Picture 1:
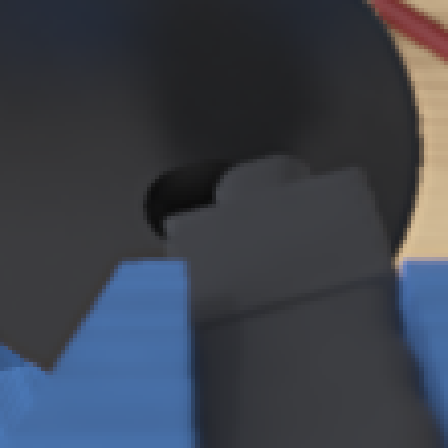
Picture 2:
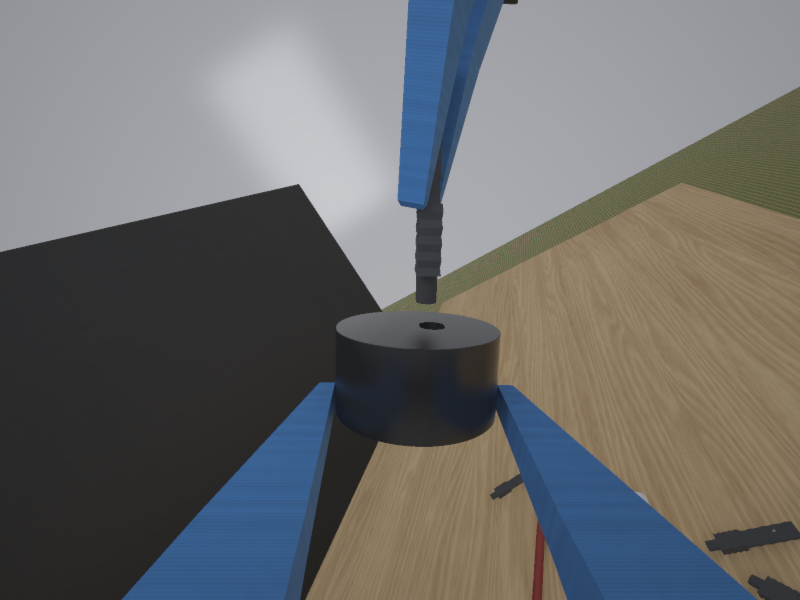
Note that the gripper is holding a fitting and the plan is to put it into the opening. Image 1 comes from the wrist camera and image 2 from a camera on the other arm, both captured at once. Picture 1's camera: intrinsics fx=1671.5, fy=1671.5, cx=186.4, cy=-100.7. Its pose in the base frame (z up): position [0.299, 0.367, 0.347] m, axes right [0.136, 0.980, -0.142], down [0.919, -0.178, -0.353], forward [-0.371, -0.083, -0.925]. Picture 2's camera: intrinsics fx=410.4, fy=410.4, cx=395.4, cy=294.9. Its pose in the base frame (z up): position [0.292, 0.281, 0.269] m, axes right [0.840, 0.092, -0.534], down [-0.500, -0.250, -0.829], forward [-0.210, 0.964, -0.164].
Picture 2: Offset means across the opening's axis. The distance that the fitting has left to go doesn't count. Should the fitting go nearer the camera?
Yes

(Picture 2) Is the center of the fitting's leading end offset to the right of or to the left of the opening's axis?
Left

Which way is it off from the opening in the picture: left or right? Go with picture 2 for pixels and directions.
Left

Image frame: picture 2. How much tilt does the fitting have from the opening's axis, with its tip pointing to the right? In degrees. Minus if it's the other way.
0

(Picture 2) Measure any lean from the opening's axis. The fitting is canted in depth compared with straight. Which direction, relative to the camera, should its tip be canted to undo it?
Toward the camera

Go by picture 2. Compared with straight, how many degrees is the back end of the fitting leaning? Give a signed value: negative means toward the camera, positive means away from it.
-2°

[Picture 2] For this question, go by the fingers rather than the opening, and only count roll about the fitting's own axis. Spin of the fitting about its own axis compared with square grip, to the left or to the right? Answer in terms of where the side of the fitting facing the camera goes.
Right

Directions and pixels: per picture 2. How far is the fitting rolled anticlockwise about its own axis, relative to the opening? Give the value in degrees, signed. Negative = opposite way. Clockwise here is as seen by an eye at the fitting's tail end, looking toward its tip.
-2

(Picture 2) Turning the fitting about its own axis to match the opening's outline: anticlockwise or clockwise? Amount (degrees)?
Anticlockwise, 2 deg
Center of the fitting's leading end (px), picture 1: (266, 190)
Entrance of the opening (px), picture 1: (197, 201)
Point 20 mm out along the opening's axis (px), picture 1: (222, 352)
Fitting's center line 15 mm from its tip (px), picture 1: (286, 303)
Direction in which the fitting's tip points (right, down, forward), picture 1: [-0.02, -0.20, 0.98]
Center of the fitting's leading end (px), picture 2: (425, 301)
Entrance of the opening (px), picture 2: (431, 325)
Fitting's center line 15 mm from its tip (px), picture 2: (428, 225)
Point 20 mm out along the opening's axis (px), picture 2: (435, 219)
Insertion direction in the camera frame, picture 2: [-0.02, 0.99, 0.15]
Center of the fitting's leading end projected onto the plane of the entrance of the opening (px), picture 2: (425, 320)
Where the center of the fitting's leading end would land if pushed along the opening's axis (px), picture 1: (259, 166)
